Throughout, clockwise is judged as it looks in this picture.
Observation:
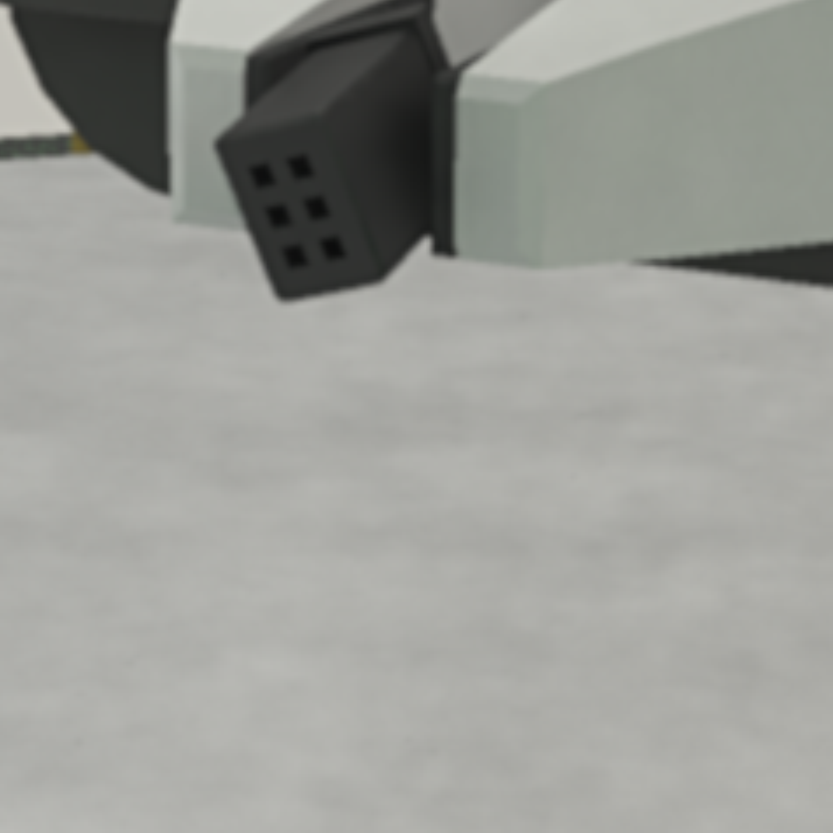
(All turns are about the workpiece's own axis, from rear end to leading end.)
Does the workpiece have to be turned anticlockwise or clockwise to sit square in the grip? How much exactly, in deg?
18° clockwise
